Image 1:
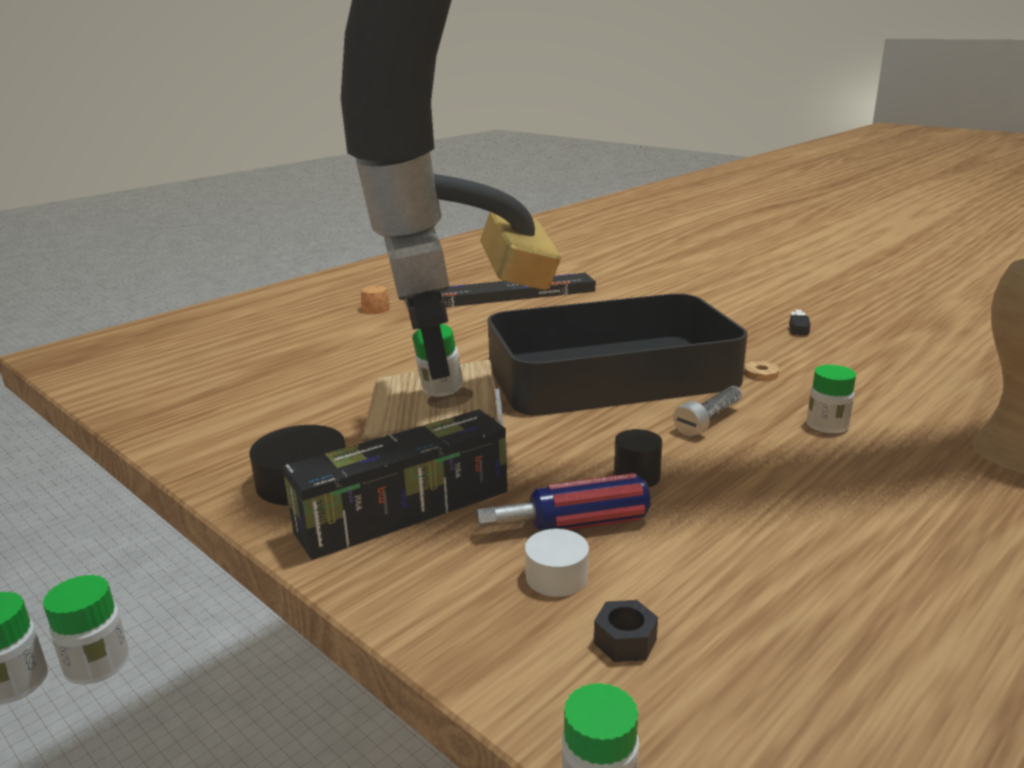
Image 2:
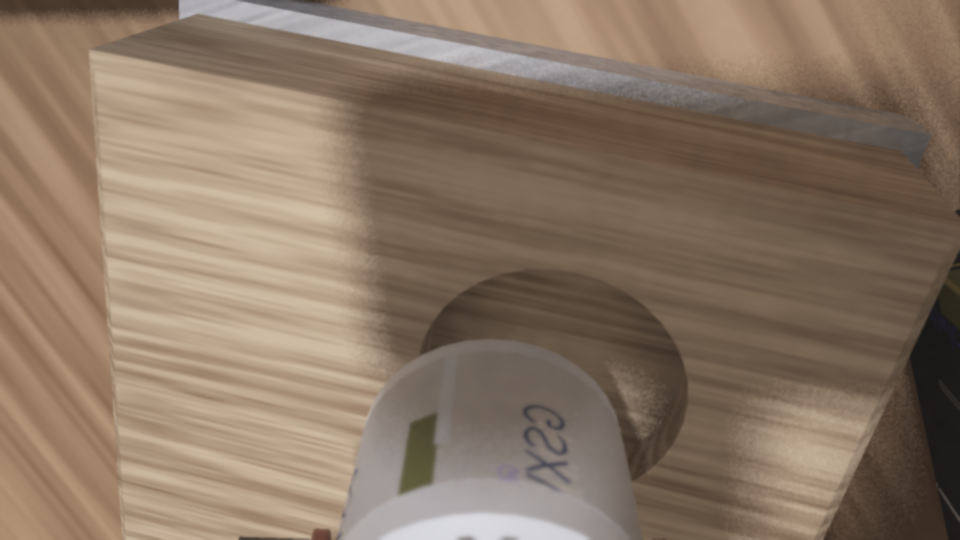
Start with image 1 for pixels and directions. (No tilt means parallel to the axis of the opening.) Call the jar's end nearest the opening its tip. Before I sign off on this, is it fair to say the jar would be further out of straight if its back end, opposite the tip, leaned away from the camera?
No

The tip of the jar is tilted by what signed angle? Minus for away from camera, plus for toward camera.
-9°

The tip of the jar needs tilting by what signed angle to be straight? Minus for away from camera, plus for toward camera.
+9°

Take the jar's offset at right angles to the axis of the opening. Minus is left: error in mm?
-3 mm

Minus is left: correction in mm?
3 mm

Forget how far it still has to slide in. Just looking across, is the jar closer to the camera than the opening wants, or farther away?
farther away

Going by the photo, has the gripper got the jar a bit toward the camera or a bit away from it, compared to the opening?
A bit away from the camera, 5 mm.
